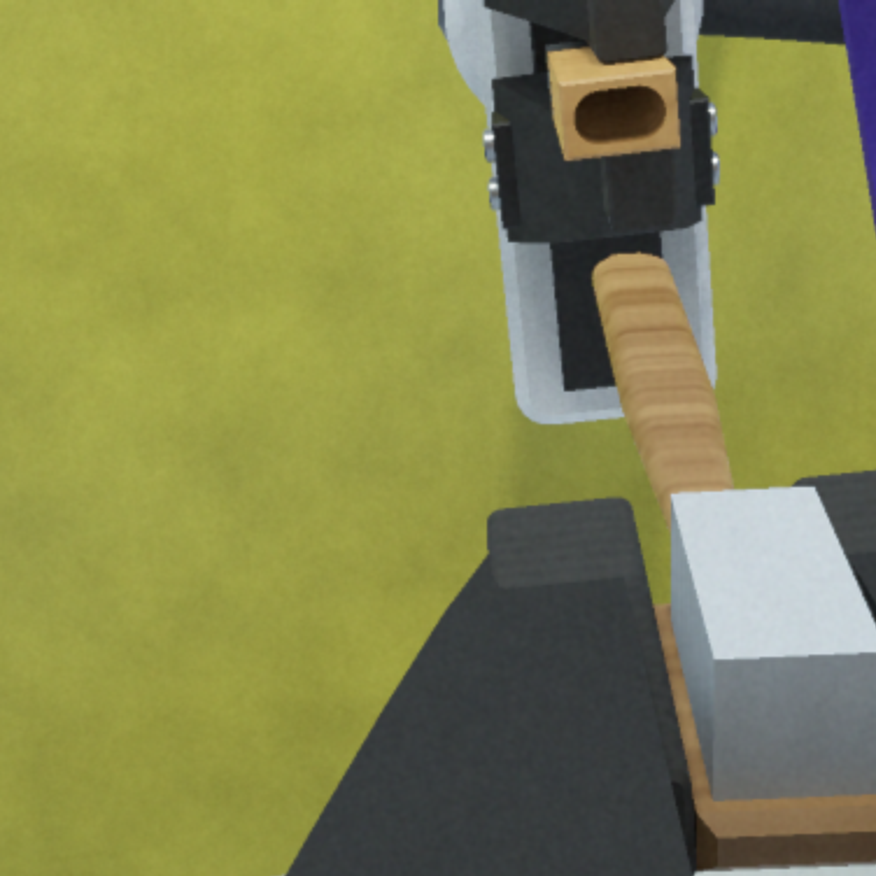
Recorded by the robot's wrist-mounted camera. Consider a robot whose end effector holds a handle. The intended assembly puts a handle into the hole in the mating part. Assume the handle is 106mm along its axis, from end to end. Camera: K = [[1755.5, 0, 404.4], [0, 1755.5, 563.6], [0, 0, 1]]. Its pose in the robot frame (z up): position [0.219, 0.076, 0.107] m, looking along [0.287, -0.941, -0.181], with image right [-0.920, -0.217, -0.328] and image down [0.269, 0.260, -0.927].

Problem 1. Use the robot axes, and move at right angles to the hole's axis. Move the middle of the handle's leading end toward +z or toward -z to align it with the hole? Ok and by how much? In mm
+z, 14.9 mm

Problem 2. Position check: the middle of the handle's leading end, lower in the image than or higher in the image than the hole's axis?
Lower

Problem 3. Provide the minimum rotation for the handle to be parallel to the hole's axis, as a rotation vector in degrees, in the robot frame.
[6, 1, 1]

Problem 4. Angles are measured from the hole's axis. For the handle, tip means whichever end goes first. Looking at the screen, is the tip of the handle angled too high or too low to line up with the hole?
Too high

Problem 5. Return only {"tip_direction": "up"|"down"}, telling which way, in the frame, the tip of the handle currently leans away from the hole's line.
{"tip_direction": "up"}

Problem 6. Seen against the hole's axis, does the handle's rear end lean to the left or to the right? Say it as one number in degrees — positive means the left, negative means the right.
-1.2

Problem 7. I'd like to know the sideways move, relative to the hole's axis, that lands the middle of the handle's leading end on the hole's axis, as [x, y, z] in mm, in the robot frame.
[-4.2, 1.7, 14.9]

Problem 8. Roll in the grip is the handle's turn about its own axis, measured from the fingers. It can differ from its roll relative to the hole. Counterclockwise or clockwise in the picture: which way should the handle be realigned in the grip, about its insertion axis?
counterclockwise

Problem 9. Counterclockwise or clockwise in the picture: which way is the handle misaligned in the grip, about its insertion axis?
clockwise

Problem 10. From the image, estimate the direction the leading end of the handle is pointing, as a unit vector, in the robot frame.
[0.11, -0.96, 0.25]

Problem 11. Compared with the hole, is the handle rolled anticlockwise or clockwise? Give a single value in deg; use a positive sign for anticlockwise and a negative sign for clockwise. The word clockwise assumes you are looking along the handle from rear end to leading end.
-3.3

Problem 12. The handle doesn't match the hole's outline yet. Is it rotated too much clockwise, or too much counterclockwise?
It's rotated too much clockwise.

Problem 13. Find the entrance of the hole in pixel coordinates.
(619, 115)

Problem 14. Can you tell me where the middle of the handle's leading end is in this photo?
(627, 265)

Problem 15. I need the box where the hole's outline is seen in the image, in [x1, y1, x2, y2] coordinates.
[573, 85, 665, 144]

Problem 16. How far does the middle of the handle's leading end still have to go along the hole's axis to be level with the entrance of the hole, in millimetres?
Hard to tell when looking along the axis: about 0 to 8 mm. A look from the side would settle it.

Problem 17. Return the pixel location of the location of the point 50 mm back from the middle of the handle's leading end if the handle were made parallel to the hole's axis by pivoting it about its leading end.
(672, 388)
